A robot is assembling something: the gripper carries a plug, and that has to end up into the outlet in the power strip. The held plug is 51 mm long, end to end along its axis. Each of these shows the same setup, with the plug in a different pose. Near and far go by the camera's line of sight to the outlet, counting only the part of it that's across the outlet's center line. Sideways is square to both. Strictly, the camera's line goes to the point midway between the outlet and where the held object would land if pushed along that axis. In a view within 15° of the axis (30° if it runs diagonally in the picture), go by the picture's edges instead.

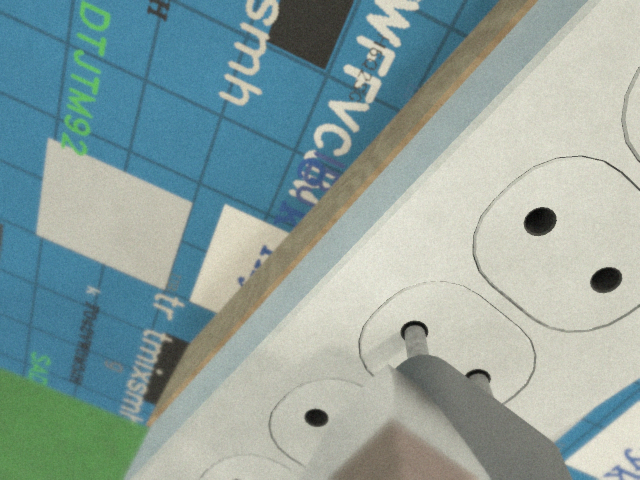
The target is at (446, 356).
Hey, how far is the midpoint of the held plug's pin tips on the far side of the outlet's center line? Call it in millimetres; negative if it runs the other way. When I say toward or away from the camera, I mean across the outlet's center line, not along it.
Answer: 0
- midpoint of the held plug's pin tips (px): (446, 356)
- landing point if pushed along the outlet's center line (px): (446, 356)
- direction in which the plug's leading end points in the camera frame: [0.08, -0.42, 0.90]

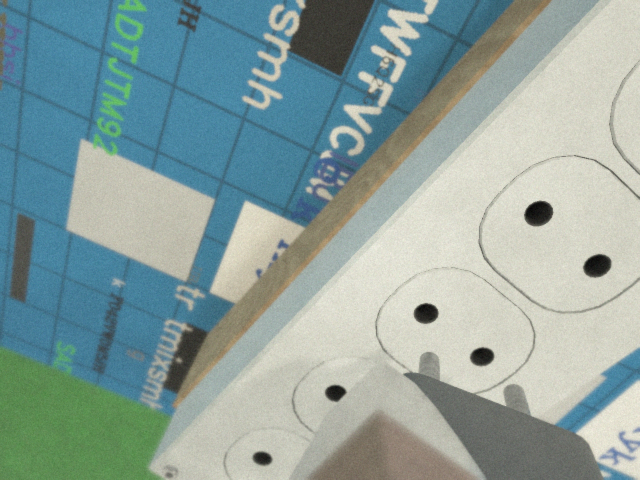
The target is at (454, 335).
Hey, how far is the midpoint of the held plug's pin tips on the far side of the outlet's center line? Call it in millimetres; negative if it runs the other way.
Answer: +2
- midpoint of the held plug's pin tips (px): (471, 375)
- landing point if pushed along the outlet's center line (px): (460, 340)
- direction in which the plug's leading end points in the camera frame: [0.23, -0.31, 0.92]

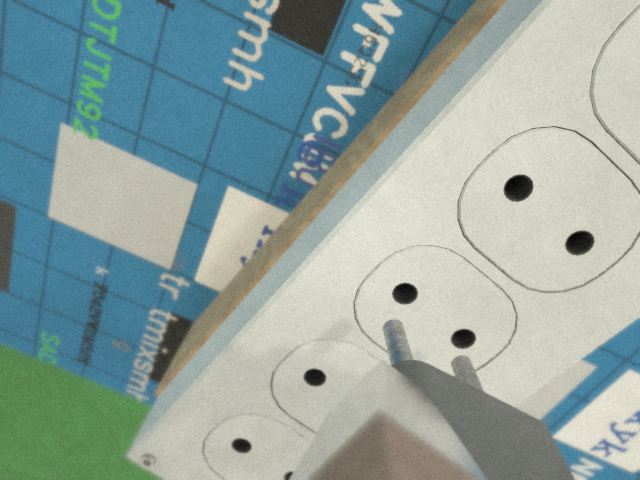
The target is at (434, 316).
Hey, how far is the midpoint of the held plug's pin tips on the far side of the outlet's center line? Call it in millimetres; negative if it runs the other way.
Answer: -1
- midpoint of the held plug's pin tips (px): (427, 344)
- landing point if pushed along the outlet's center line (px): (421, 314)
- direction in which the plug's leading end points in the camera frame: [-0.04, -0.50, 0.87]

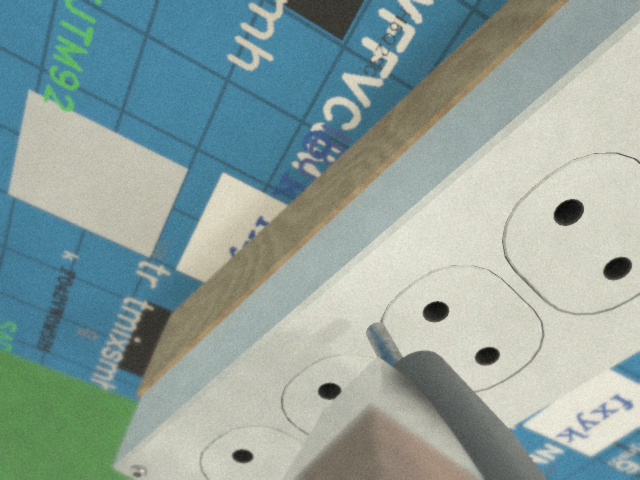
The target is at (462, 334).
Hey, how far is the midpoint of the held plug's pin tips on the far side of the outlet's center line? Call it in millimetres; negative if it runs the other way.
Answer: -6
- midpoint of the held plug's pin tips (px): (400, 354)
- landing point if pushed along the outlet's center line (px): (395, 333)
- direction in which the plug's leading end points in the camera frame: [-0.21, -0.41, 0.89]

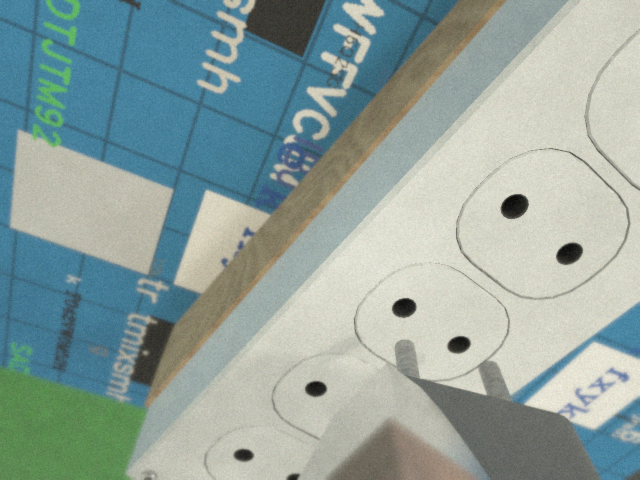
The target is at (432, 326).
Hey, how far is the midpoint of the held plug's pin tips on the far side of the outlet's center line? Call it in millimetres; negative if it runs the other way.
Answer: -2
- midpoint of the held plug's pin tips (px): (446, 356)
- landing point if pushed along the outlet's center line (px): (432, 319)
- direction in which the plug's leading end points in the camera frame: [0.08, -0.42, 0.90]

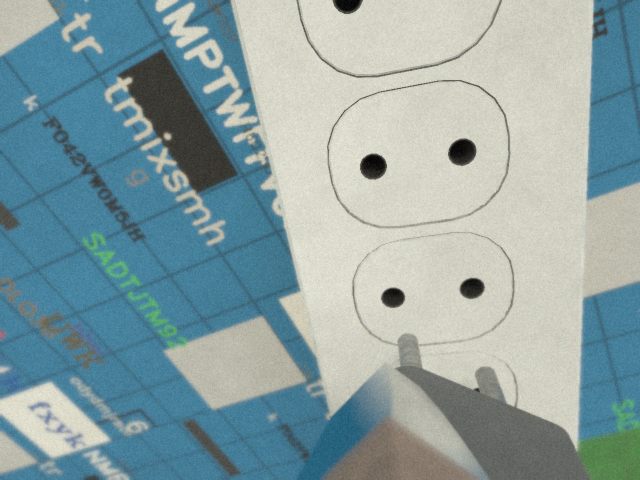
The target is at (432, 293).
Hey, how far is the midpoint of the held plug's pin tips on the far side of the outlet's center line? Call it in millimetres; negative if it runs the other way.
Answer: +6
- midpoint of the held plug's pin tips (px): (446, 356)
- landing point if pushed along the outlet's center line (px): (436, 314)
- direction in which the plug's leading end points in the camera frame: [0.08, -0.42, 0.90]

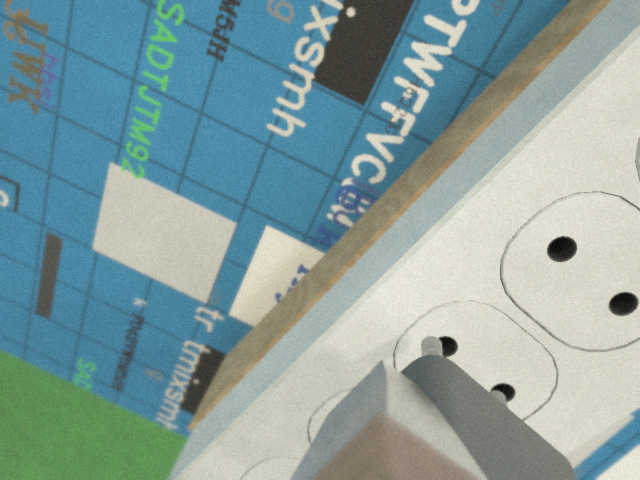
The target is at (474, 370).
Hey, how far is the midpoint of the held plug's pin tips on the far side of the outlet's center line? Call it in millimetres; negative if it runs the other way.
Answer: -6
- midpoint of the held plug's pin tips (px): (463, 370)
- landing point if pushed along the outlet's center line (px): (458, 349)
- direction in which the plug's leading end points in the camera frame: [0.18, -0.33, 0.93]

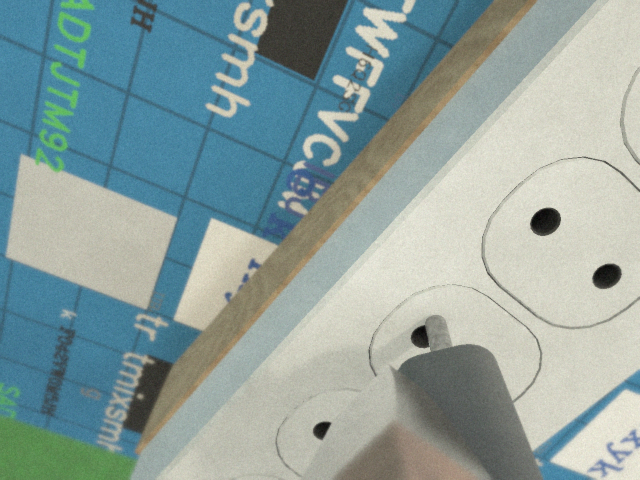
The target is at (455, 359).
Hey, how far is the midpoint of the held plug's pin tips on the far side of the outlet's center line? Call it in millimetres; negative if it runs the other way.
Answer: -2
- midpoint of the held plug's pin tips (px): (446, 356)
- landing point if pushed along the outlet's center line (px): (446, 355)
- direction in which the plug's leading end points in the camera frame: [0.08, -0.42, 0.90]
